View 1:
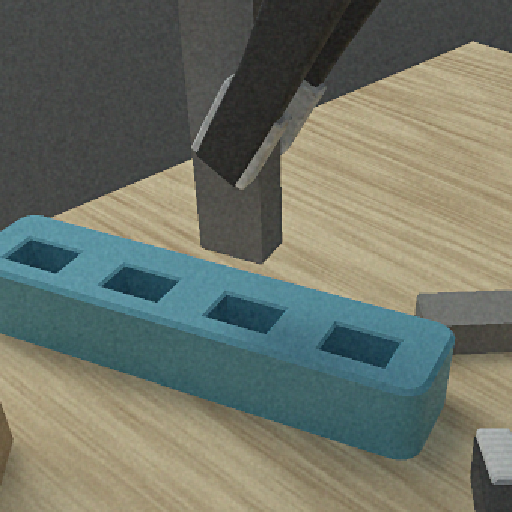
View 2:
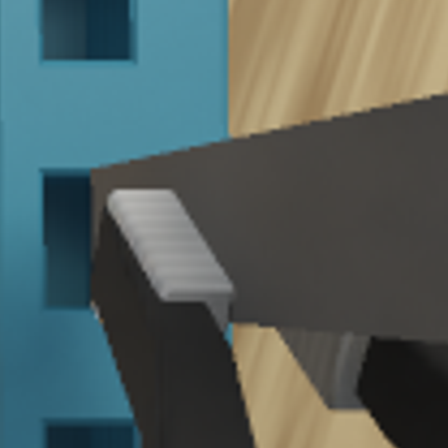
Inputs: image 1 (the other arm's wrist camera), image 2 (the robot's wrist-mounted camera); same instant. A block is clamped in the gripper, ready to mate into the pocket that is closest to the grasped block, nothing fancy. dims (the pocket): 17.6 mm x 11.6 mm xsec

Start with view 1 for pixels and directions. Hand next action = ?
It's lined up and straight, so slide it straight in.
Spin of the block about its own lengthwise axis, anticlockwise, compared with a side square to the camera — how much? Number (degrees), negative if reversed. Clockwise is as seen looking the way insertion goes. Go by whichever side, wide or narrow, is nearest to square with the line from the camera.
-30
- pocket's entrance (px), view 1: (245, 311)
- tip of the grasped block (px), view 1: (241, 247)
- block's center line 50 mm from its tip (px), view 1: (229, 30)
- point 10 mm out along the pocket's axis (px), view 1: (243, 279)
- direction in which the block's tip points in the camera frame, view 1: [-0.03, 0.72, 0.69]
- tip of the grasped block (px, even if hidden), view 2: (135, 239)
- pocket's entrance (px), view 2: (90, 241)
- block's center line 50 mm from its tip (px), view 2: (322, 229)
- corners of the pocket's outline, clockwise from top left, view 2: (44, 173), (134, 173), (135, 309), (46, 309)
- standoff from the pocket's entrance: 19 mm
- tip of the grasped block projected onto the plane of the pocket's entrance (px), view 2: (88, 242)
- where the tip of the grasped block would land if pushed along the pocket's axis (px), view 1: (245, 312)
